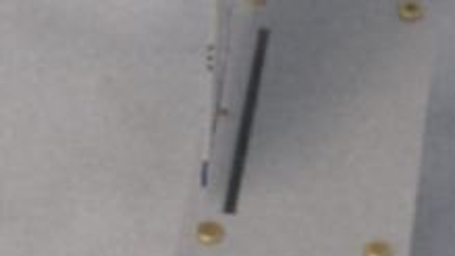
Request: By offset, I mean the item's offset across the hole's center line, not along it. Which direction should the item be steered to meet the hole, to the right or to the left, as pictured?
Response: It should be steered to the right.

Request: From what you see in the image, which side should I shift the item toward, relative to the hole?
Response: The right

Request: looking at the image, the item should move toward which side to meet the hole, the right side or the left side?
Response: the right side
